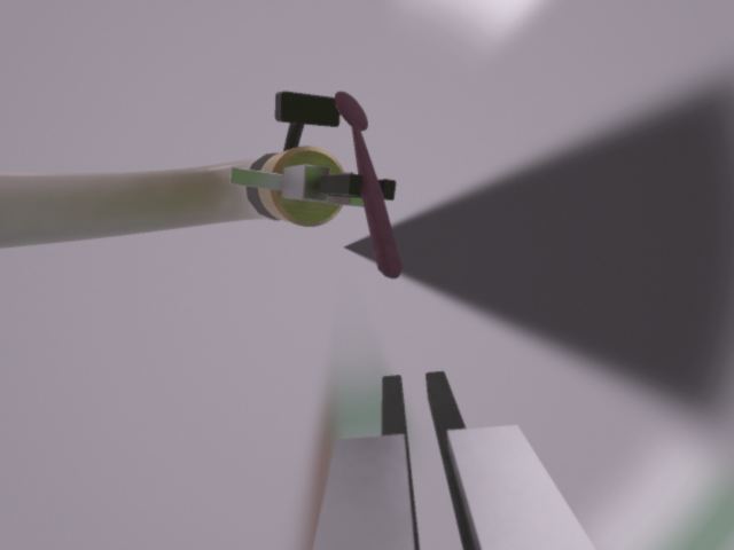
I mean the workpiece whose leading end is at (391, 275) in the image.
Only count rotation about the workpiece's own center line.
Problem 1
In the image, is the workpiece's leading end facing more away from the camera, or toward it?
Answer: Toward
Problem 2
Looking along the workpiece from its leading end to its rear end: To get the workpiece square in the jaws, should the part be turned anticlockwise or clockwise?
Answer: Anticlockwise
